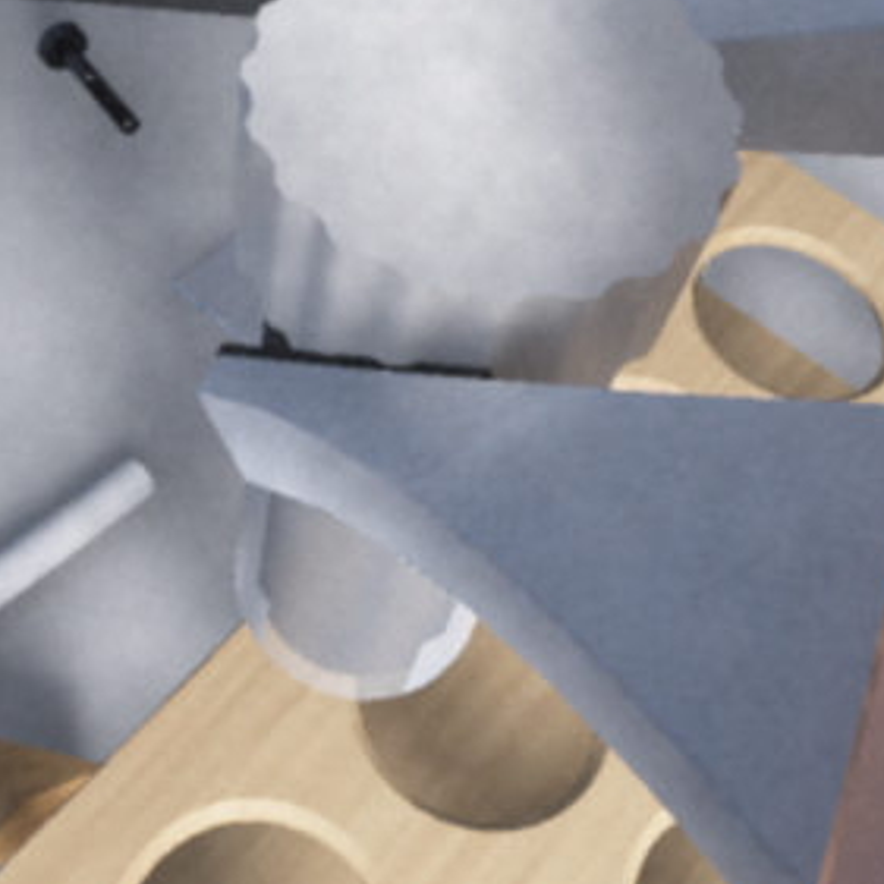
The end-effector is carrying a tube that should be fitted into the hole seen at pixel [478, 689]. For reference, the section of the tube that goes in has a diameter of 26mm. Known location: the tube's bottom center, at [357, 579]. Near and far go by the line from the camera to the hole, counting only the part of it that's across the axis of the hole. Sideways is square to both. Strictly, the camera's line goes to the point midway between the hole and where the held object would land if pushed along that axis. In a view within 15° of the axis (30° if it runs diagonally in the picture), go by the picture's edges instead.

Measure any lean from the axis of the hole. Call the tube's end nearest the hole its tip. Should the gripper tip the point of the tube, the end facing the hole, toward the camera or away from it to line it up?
Toward the camera

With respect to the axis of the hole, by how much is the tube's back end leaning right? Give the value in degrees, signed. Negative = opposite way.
-0.4
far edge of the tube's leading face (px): [398, 488]
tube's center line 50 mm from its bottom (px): [425, 331]
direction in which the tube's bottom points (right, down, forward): [-0.08, 0.62, 0.78]
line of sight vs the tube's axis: 23.4°
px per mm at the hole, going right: 9.0
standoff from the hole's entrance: 17.2 mm
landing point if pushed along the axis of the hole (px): [336, 645]
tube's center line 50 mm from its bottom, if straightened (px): [443, 303]
